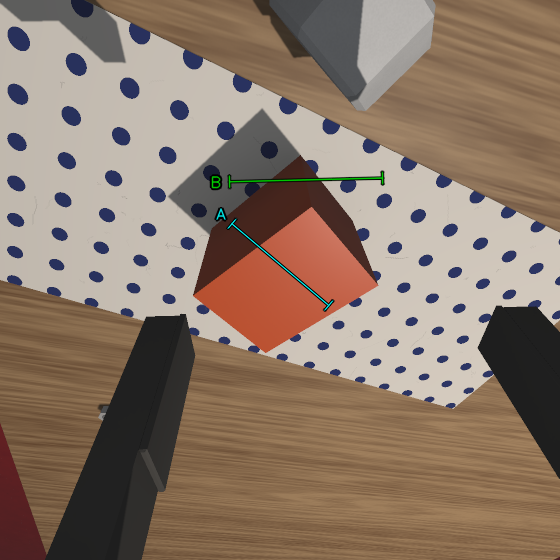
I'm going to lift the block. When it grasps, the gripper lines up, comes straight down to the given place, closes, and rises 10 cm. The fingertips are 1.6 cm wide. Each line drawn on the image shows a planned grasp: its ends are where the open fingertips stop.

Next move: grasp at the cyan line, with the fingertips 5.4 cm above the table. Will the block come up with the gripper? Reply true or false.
true
